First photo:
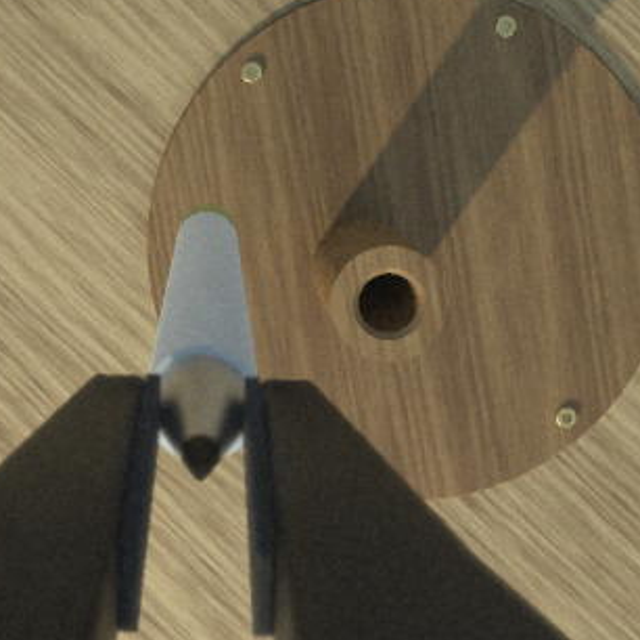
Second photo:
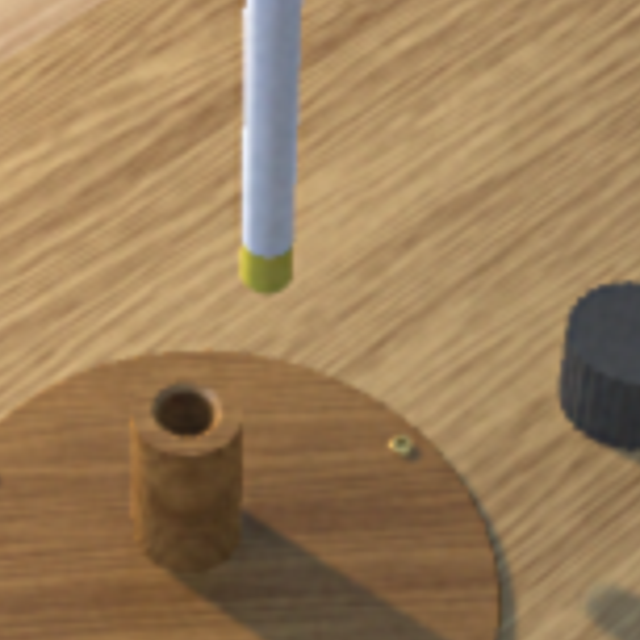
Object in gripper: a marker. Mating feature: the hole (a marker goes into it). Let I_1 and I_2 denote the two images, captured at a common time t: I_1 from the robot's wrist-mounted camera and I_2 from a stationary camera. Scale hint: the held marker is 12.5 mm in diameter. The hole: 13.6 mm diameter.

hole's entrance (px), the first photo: [389, 304]
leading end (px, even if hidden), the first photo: [207, 231]
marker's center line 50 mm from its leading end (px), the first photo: [206, 272]
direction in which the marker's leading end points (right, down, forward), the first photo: [0.00, -0.08, 1.00]
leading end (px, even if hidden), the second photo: [266, 277]
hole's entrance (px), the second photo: [186, 410]
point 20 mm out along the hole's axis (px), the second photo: [186, 354]
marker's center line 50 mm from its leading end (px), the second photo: [270, 134]
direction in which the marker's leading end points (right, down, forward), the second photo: [0.06, 0.77, 0.64]
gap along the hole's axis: 2 mm
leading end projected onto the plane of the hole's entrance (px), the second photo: [266, 282]
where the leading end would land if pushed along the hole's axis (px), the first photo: [207, 230]
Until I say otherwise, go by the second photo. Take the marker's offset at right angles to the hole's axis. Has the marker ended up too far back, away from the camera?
Yes
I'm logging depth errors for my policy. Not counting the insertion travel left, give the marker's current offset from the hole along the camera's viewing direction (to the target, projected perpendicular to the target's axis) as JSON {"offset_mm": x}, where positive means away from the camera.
{"offset_mm": 40}
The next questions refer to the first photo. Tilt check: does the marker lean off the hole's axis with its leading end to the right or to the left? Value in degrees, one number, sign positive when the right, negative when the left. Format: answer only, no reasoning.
0
